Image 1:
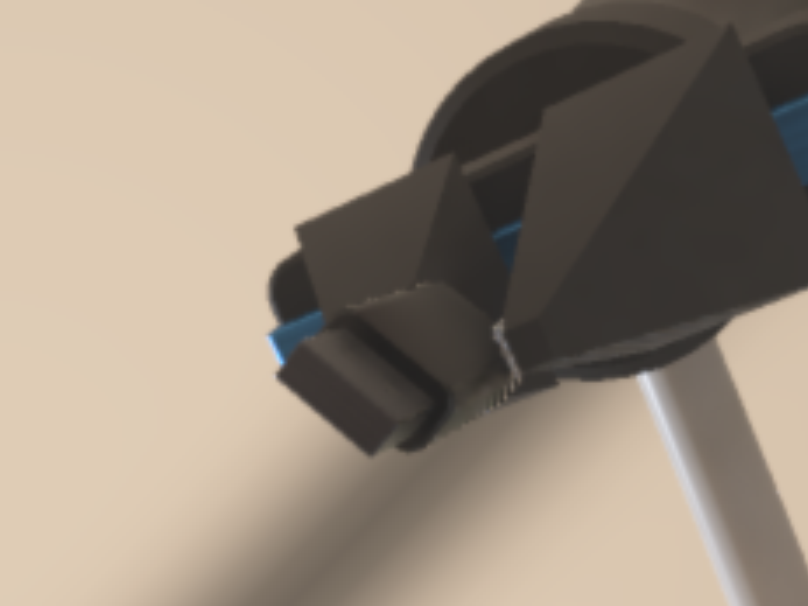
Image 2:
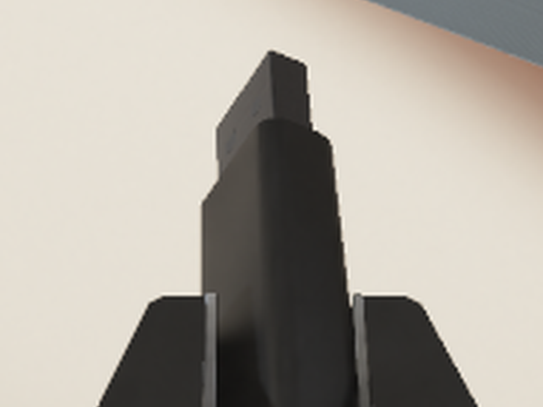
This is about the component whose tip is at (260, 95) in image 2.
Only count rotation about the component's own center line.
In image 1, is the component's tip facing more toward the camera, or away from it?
toward
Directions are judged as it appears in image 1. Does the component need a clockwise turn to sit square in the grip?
yes
